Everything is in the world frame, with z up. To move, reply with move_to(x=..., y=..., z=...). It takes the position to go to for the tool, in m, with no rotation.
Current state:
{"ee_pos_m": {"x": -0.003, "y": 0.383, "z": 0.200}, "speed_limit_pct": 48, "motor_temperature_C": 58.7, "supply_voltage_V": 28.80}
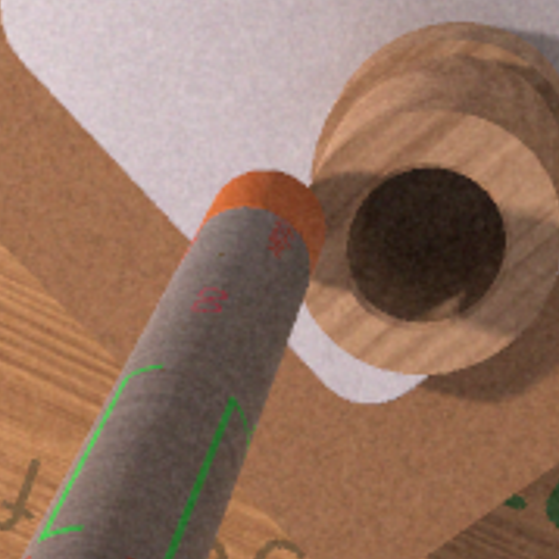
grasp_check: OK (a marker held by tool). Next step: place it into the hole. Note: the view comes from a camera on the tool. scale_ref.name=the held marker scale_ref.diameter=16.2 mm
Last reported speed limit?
48%
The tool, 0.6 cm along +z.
move_to(x=-0.003, y=0.383, z=0.206)
